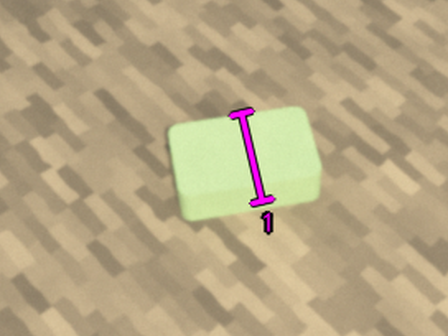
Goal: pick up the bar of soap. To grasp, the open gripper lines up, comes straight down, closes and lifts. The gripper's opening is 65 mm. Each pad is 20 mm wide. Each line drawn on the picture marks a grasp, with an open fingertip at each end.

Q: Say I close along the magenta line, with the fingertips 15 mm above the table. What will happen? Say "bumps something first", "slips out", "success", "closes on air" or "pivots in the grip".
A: success
